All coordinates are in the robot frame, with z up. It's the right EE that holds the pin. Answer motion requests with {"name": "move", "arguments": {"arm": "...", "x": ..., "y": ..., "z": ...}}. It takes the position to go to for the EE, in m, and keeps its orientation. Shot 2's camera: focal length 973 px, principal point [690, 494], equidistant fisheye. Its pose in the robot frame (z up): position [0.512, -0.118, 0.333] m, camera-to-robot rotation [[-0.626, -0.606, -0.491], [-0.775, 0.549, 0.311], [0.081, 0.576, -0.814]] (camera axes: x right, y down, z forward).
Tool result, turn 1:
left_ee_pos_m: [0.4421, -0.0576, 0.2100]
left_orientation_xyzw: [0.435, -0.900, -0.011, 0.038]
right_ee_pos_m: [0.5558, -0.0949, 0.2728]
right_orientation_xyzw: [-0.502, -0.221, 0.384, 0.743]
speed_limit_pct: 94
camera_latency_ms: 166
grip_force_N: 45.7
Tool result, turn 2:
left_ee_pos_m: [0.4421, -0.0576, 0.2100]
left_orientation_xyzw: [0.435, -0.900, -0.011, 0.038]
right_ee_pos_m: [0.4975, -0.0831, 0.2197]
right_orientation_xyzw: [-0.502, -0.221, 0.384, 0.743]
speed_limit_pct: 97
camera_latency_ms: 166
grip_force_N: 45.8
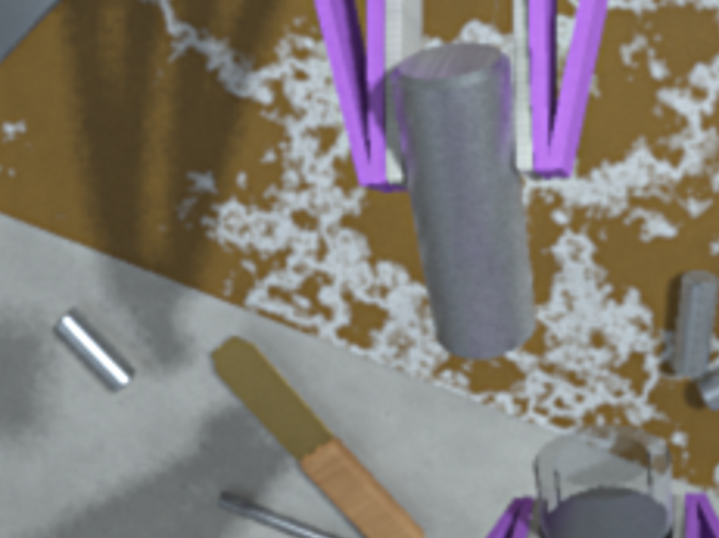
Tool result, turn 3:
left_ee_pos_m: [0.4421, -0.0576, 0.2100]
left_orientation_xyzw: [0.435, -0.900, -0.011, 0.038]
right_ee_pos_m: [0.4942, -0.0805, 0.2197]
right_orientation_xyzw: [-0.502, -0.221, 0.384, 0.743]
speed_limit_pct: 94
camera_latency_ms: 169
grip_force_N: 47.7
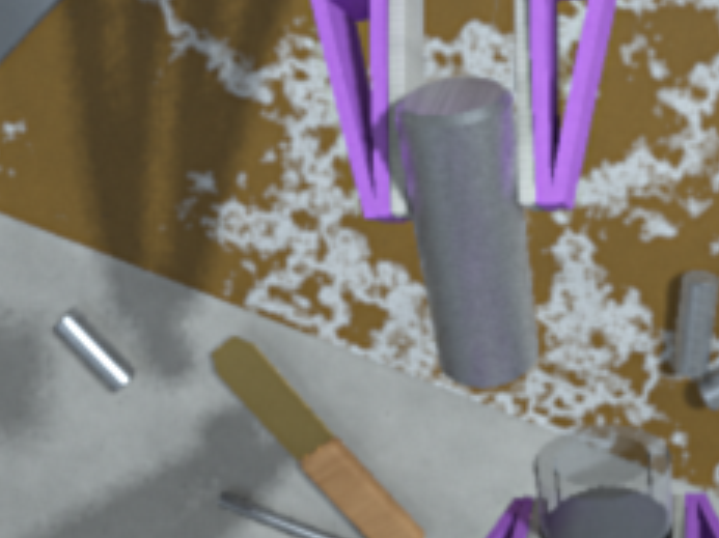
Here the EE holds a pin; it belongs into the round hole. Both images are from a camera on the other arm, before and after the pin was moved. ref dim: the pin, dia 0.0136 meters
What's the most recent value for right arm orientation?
[-0.502, -0.221, 0.384, 0.743]
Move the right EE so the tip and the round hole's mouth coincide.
{"name": "move", "arguments": {"arm": "right", "x": 0.4725, "y": -0.0815, "z": 0.2206}}
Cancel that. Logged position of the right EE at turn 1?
[0.5558, -0.0949, 0.2728]
